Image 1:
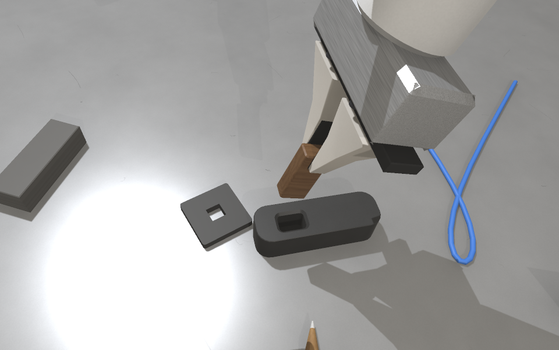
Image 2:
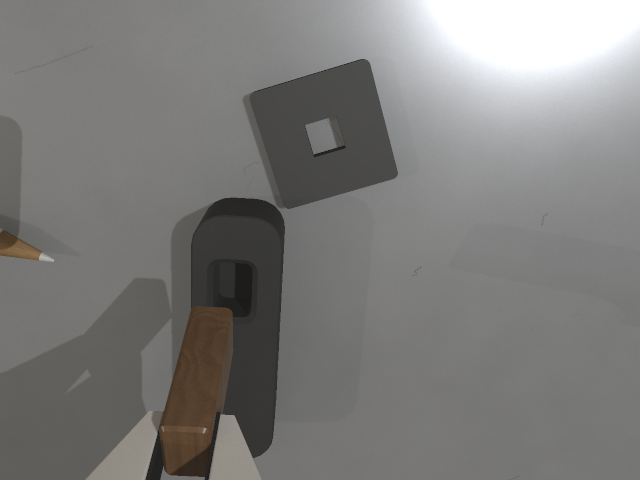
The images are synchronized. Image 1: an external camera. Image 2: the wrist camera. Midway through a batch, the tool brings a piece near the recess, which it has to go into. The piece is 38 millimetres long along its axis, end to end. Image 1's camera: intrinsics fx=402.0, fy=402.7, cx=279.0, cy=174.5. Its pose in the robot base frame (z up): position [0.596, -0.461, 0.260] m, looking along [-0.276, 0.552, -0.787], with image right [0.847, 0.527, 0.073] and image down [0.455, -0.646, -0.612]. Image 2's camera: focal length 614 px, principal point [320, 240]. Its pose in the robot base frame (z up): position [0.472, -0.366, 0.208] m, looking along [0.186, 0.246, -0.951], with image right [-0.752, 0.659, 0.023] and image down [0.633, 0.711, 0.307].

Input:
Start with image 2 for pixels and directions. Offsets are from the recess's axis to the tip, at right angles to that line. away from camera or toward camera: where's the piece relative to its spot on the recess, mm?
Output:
toward camera, 4.6 mm

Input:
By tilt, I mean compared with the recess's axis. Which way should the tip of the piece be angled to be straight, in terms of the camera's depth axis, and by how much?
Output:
Away from the camera, 17°

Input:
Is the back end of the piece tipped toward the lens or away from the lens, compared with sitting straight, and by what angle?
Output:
Away from the lens, 17°

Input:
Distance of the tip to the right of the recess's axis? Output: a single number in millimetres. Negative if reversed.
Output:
-2.2
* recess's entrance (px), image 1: [292, 220]
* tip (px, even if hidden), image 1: [290, 191]
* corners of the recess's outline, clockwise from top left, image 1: [276, 215], [302, 211], [307, 226], [280, 231]
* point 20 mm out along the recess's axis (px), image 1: [295, 204]
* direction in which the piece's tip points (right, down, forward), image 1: [-0.37, 0.62, 0.70]
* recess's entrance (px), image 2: [231, 292]
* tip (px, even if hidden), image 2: [212, 329]
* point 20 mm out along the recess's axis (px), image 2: [224, 318]
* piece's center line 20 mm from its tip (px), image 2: [200, 388]
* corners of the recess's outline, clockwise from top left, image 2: [212, 263], [252, 265], [250, 320], [211, 318]
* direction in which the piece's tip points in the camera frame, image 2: [0.01, -0.58, 0.81]
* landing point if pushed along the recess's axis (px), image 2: [229, 277]
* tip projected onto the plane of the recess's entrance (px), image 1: [285, 223]

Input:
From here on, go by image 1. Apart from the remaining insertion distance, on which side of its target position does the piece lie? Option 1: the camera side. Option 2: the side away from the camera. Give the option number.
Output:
1

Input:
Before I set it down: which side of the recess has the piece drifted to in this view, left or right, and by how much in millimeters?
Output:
Left, 4.3 millimeters

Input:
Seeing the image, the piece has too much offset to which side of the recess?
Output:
The left
